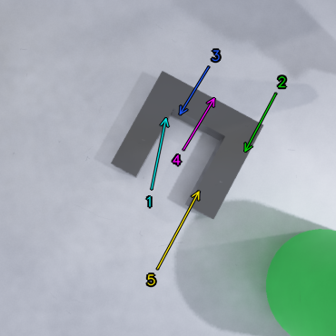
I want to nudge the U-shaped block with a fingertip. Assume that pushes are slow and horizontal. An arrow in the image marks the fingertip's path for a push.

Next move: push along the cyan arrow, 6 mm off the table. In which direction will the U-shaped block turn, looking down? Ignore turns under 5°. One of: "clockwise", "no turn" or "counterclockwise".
clockwise

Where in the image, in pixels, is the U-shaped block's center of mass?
[189, 138]

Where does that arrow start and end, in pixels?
From [151, 189] to [165, 118]
